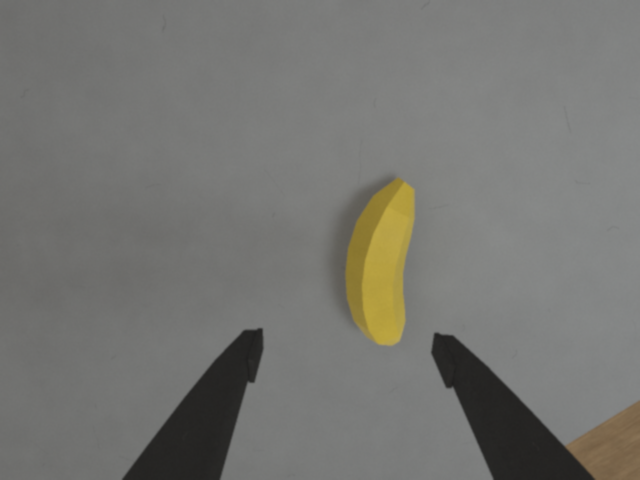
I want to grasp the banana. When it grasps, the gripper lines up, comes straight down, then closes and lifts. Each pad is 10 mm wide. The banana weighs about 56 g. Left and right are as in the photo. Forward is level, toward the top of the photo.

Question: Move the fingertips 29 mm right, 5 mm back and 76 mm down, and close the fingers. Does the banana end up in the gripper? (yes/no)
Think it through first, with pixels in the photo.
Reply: Open fingertips: (333, 269) and (444, 271)
Their height above the table: 11 mm
Way in: clear.
The fingers overlap it by 18 mm from their tips.
Width at the pads: 34 mm
Once gripped, the pads press on it head-on.
Weight: about 56 g
Center of mass: (379, 273), 4 mm horizontally from the middle of where it's gripped
The pads can hold that.
Answer: yes
